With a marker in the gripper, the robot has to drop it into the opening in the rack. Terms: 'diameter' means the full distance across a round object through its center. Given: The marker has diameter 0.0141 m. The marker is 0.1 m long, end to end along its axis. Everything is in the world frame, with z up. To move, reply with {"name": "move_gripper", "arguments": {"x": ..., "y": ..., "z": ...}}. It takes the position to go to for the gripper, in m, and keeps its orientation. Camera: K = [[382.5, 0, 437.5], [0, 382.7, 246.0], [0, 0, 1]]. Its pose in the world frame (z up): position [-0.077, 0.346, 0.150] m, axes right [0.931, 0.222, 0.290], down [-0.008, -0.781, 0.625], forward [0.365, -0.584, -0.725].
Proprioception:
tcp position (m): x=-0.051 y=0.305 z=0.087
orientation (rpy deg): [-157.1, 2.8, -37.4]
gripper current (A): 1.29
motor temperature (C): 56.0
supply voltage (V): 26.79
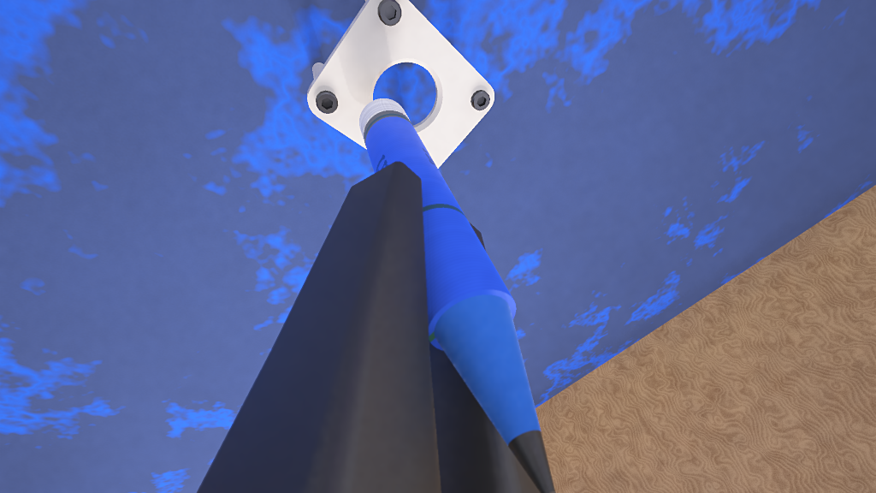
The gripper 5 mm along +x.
{"name": "move_gripper", "arguments": {"x": -0.046, "y": 0.305, "z": 0.087}}
